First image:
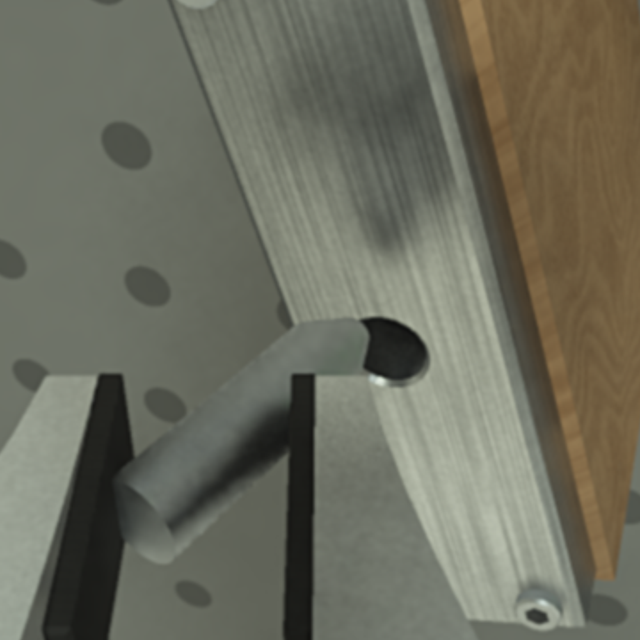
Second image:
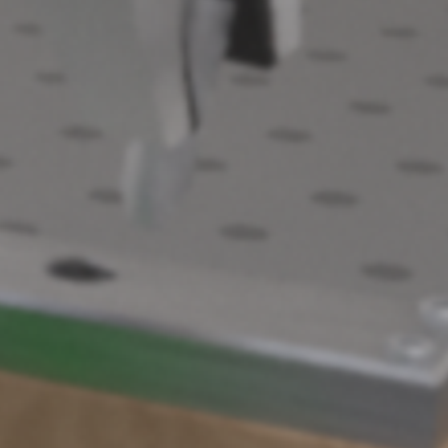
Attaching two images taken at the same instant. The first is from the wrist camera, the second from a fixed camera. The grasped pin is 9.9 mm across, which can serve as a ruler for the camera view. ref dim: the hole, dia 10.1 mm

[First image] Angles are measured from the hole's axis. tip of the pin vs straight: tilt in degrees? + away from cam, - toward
-6°
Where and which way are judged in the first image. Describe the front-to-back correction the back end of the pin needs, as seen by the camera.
Leaning toward the camera
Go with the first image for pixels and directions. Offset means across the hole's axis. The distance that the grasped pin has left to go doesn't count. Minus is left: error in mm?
-4 mm
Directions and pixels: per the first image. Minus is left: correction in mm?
4 mm
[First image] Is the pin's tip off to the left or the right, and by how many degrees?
The right, 18°
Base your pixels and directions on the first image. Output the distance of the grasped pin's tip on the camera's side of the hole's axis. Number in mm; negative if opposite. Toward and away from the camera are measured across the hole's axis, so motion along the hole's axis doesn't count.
9
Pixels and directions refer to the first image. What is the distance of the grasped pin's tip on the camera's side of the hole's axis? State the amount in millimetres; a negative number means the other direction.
9
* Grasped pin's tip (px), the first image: [355, 331]
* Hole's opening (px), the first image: [385, 352]
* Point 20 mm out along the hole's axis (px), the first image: [336, 465]
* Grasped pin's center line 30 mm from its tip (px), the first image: [175, 489]
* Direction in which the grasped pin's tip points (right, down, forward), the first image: [0.61, -0.49, 0.62]
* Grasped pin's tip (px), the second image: [142, 230]
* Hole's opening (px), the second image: [81, 269]
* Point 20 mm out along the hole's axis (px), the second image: [86, 139]
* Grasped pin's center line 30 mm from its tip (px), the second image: [193, 29]
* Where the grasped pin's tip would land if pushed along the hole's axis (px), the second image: [140, 283]
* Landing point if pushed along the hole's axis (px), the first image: [375, 289]
